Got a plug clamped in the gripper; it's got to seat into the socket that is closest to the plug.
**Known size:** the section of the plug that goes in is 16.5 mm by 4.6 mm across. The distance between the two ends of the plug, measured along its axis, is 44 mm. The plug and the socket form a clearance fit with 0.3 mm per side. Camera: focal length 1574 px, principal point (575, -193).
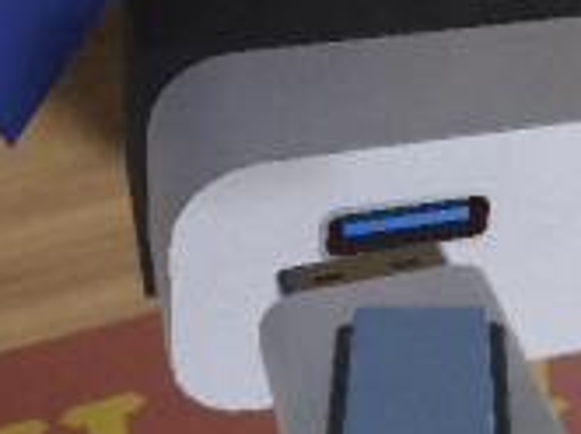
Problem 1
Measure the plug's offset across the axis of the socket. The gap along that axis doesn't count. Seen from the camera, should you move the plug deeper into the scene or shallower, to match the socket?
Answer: Deeper
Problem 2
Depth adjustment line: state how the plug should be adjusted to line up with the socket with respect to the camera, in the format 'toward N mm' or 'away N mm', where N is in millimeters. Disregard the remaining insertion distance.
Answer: away 5.4 mm
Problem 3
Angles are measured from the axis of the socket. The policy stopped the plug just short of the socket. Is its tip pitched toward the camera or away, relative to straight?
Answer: Its tip is pitched away from the camera.
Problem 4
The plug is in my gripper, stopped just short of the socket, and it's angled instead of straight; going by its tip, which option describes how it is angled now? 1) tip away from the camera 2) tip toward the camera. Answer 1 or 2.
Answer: 1
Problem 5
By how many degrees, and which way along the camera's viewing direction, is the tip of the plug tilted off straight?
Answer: 4° away from the camera
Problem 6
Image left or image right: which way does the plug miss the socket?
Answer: Image left
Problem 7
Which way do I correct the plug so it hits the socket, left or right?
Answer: right
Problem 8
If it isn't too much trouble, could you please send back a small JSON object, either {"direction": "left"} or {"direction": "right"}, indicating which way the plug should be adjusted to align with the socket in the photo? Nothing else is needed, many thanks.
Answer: {"direction": "right"}
